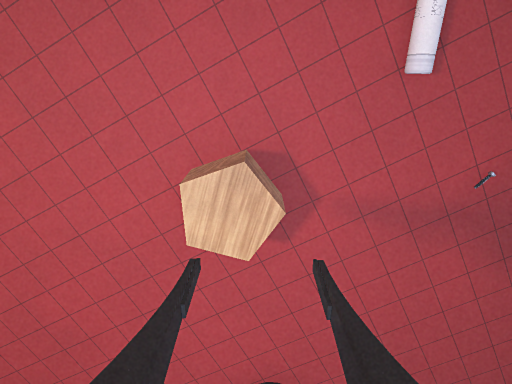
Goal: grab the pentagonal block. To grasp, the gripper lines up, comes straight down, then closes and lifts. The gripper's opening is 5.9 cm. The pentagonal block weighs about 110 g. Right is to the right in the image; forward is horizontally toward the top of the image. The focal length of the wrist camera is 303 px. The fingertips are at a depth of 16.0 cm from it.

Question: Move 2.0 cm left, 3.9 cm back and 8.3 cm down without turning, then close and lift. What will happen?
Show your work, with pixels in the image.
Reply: Open fingertips: [198, 248] and [269, 248]
Their height above the table: 3.2 cm
Way in: clear.
The fingers overlap it by 1.1 cm from their tips.
They meet a corner or a slope.
That's too steep for friction to hold.
Answer: It slips out of the fingers as they lift.

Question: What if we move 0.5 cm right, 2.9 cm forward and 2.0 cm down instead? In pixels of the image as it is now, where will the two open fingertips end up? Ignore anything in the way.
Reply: [212, 198] and [318, 199]

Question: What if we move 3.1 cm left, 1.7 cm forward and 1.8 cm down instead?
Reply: [150, 219] and [254, 220]

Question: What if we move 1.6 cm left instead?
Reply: [170, 263] and [281, 264]

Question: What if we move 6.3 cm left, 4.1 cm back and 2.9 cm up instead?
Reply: [66, 369] and [187, 370]

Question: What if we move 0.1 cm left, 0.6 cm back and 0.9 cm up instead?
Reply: [195, 284] and [311, 285]

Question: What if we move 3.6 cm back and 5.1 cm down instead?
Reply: [216, 266] and [297, 267]

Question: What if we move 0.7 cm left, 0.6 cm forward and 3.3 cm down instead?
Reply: [198, 225] and [292, 226]
